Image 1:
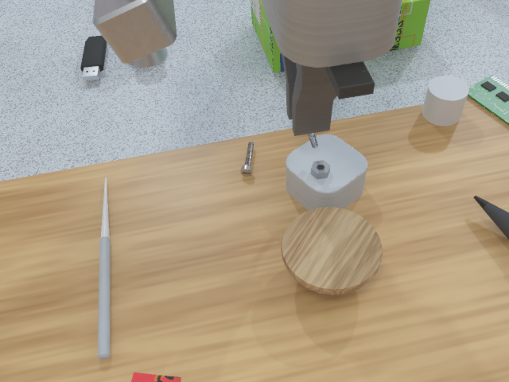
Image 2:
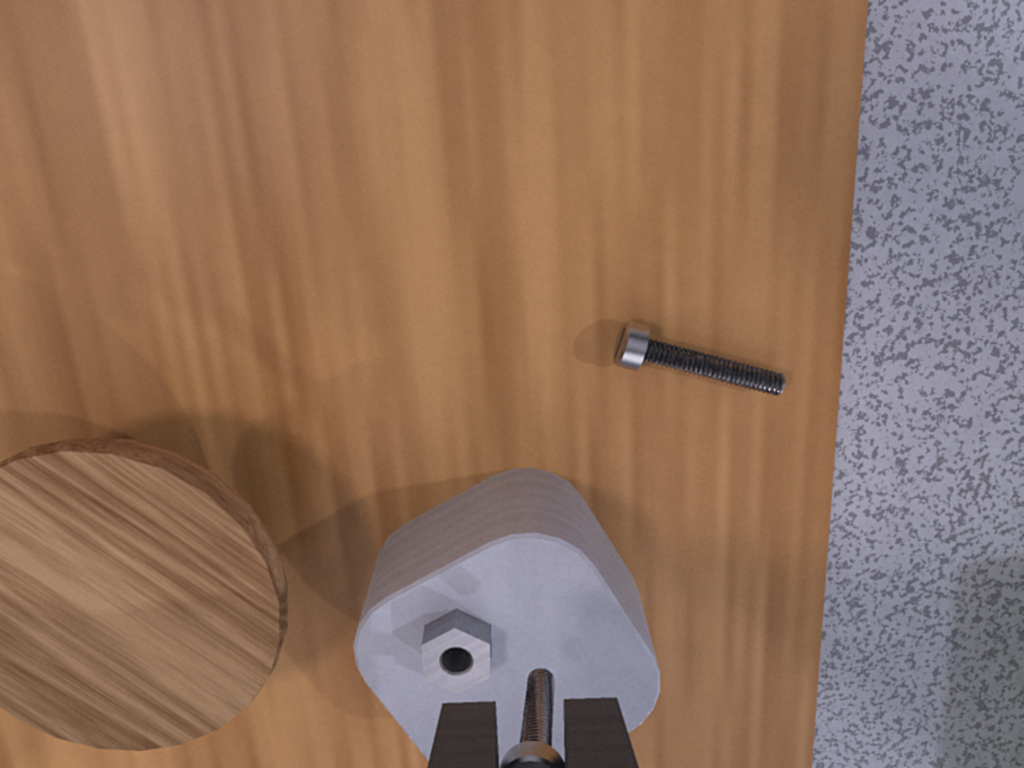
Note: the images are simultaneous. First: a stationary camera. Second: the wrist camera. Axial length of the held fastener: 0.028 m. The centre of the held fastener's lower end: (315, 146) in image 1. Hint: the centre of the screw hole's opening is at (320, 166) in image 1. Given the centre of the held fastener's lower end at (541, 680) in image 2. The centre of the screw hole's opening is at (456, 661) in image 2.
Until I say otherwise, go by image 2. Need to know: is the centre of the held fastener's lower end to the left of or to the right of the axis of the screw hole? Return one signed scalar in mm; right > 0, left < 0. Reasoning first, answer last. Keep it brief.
Tip at (541, 680), screw hole at (456, 661)
Gap along the axis ≈ 5.2 mm
Pushed straight in, it lands at (539, 656)
Its miss has a component of 83.5 px right
Scale that way ≈ 6.72 px/mm
Offset = 83.5 / 6.72 = 12.4 mm
Answer: +12.4
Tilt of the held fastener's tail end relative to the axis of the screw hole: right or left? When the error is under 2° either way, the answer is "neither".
left
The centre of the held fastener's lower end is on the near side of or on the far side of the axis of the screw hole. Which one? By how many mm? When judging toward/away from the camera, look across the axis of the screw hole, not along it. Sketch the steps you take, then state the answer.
Image 2: tip at (541, 680), screw hole at (456, 661)
Image 1: tip at (315, 146), screw hole at (320, 166)
Let g be the gap along the axis, d the offset away from image 2's camera, and s the offset to the right in image 2
s ≈ 12.4 mm
In image 2 it looks 1.6 mm out along the axis: 0.61 g + 0.79 d - 0.06 s = 1.6
In image 1 it looks -4.1 mm across the axis (right is positive): 0.97 d - 0.25 s = -4.1
Solving: g = 5.2 mm, d = -1.0 mm
Answer: near side, 1.0 mm
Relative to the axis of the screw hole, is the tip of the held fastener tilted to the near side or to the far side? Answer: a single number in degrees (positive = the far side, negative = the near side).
+14
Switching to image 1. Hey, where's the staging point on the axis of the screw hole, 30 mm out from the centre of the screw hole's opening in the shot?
(323, 129)
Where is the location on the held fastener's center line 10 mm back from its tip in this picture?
(311, 135)
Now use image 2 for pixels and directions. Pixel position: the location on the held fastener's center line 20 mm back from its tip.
(534, 754)
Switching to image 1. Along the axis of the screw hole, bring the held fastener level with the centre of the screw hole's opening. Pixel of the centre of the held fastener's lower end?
(314, 152)
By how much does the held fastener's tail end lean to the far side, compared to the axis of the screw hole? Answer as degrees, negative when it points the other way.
-8
